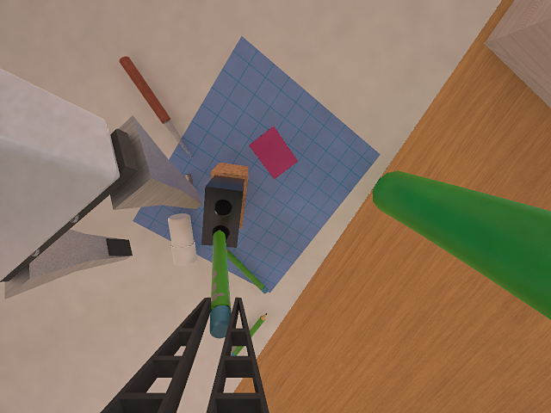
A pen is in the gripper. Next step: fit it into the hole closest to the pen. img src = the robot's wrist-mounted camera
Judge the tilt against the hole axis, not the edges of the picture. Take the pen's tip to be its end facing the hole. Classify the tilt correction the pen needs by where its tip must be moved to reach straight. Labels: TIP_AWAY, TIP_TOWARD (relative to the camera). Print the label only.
TIP_TOWARD
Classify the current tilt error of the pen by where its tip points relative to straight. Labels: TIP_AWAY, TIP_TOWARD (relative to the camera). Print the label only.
TIP_AWAY
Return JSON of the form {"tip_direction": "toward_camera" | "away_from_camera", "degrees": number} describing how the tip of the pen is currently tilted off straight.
{"tip_direction": "away_from_camera", "degrees": 3}
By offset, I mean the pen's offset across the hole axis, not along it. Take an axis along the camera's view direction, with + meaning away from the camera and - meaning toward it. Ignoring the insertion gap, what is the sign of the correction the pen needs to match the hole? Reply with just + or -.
+
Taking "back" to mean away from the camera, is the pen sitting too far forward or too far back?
too far forward
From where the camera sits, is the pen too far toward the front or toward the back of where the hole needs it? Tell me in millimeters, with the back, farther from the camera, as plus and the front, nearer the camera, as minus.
-2.8 mm
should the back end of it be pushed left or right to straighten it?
left
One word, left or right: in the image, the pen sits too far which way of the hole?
left
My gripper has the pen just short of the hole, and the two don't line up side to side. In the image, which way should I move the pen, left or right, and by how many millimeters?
Right, 2.2 mm
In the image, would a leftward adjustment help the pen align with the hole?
No
